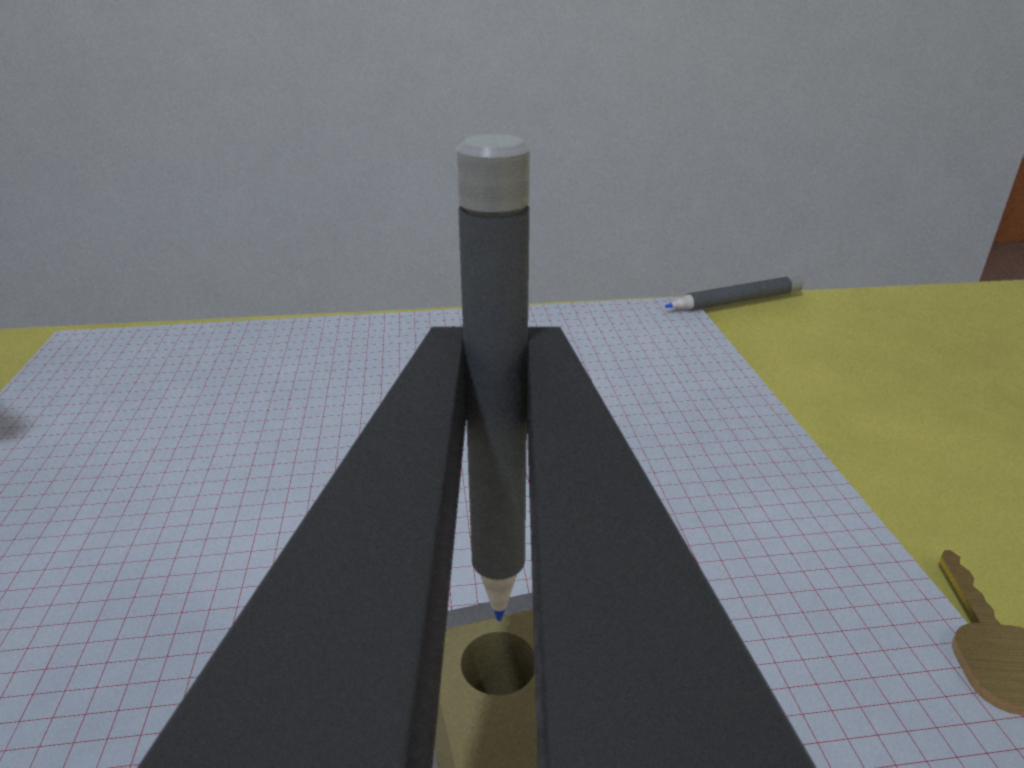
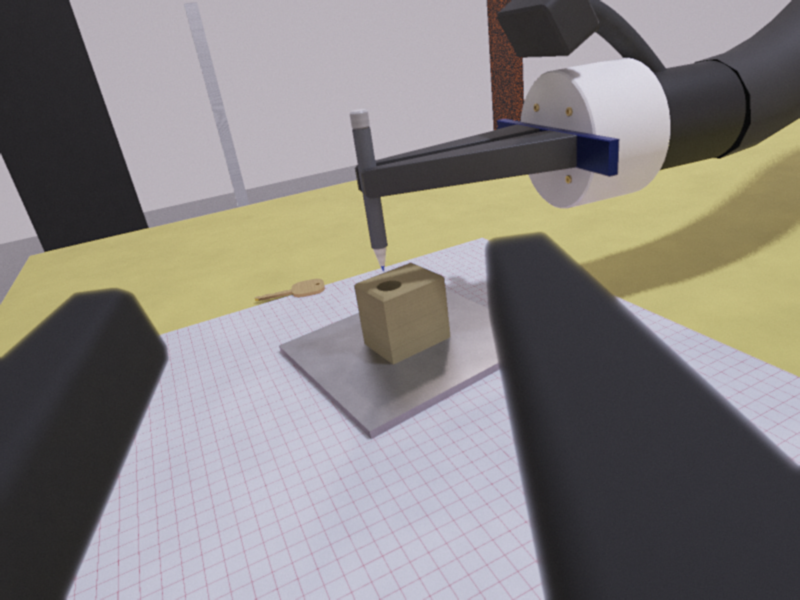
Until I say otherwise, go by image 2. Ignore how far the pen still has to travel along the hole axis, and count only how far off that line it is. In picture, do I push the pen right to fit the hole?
Yes
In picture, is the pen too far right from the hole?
No
